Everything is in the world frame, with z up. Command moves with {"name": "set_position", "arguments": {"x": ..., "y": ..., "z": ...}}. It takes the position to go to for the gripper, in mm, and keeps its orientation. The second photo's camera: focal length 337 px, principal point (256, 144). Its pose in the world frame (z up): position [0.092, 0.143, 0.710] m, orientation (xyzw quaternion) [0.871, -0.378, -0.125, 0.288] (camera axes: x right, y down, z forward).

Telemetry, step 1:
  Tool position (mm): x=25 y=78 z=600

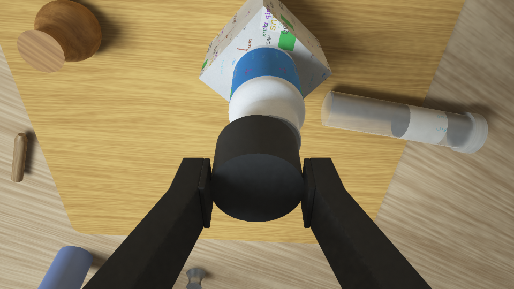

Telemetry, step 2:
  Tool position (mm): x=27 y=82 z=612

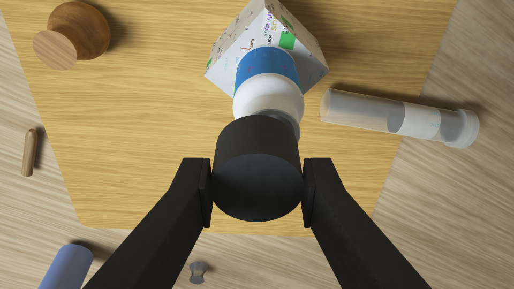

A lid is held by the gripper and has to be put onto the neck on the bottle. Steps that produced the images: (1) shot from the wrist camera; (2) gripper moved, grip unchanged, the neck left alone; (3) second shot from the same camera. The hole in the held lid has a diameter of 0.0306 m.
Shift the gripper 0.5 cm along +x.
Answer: {"name": "set_position", "arguments": {"x": 32, "y": 82, "z": 612}}
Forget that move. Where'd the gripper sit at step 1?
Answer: x=25 y=78 z=600
